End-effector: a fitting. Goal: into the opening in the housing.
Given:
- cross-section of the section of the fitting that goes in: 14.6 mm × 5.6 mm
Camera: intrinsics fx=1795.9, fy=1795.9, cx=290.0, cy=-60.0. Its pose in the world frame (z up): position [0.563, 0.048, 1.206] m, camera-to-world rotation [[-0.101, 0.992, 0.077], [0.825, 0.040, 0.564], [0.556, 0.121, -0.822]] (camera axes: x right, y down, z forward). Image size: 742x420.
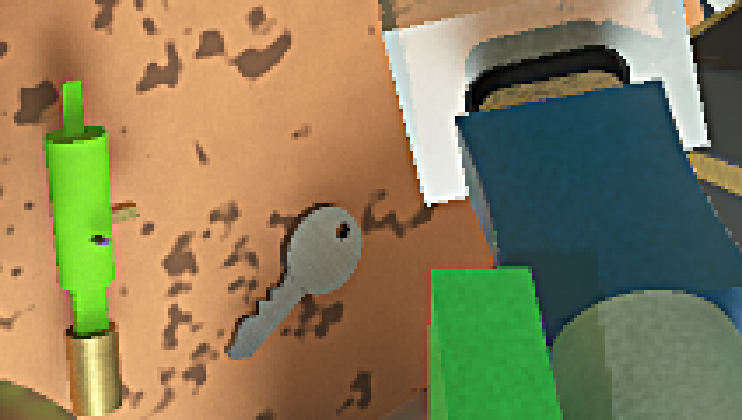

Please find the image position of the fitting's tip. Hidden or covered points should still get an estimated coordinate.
(551, 103)

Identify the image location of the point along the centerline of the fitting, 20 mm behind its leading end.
(589, 207)

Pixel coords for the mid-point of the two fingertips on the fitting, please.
(662, 359)

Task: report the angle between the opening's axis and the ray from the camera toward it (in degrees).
29°

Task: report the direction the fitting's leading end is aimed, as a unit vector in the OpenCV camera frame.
[-0.03, -0.37, 0.93]

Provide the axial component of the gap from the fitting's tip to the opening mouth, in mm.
2.6 mm

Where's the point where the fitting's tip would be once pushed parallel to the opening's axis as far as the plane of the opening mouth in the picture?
(548, 91)

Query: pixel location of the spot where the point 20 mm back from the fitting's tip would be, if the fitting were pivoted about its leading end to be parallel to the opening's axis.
(581, 212)

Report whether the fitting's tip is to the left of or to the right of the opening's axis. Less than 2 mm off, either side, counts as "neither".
neither

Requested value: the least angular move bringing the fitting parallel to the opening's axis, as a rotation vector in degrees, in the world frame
[2, 1, 0]

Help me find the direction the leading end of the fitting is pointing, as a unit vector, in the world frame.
[-0.29, 0.48, -0.82]

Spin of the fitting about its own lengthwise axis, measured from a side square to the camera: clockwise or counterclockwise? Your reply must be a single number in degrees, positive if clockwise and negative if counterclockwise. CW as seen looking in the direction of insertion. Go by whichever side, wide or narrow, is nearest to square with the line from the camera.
10

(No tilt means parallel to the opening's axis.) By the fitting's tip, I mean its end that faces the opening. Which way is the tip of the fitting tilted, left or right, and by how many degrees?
Left, 2 degrees

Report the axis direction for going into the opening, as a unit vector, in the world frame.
[-0.32, 0.50, -0.80]

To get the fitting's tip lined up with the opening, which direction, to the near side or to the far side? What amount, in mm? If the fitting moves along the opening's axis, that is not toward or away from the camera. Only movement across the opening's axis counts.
near side, 0.2 mm

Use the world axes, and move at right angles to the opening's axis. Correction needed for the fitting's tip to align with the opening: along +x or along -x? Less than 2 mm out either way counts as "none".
none

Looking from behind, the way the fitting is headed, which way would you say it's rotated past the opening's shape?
Clockwise.

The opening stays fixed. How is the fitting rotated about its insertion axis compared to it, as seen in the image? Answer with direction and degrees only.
clockwise 3 degrees
